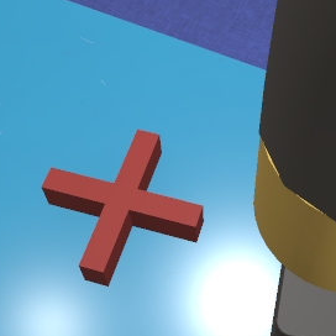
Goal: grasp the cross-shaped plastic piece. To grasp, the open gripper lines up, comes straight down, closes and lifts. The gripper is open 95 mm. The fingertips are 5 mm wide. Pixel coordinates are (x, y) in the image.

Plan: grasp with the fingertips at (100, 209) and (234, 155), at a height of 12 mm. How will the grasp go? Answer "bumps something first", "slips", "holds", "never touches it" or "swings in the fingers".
bumps something first
